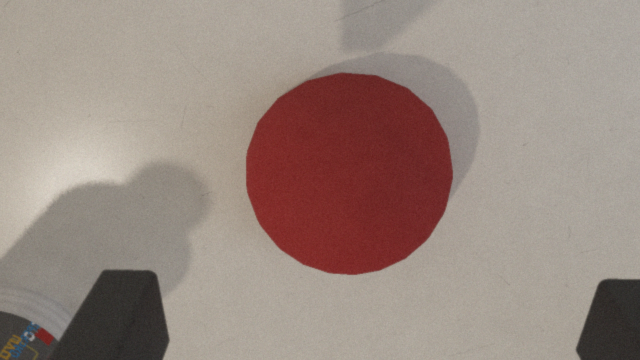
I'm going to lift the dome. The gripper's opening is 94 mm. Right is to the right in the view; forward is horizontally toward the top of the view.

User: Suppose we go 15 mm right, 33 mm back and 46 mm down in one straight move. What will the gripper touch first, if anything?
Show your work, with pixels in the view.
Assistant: Path of the gripper's tip: [372, 309] to [403, 286]
Height above the table: 77 mm to 31 mm
Nothing is in the way.
Answer: Nothing
